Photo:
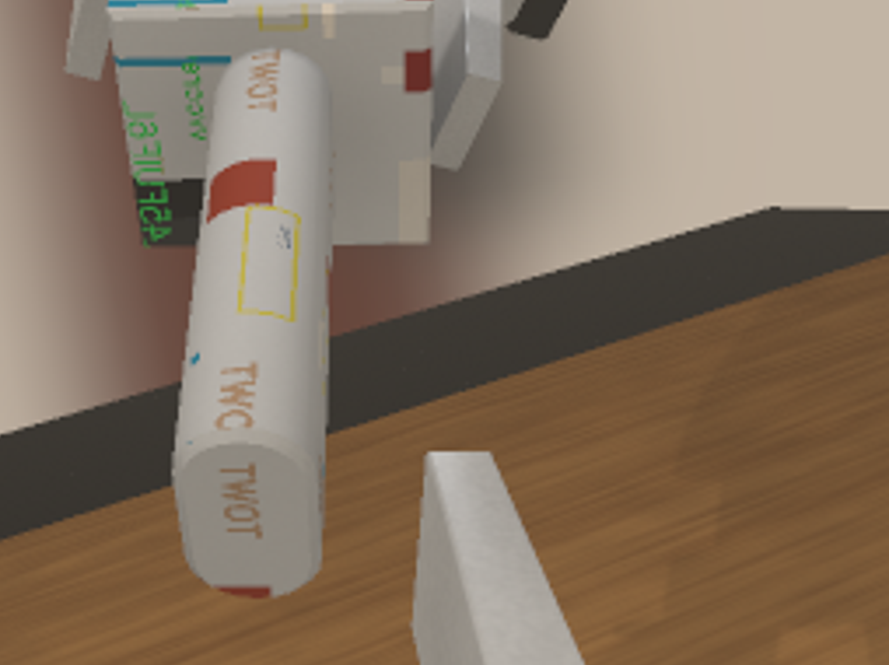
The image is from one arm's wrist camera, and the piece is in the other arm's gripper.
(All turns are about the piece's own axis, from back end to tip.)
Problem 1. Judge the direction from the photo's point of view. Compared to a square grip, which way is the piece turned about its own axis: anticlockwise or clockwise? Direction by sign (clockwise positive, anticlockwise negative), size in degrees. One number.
-19
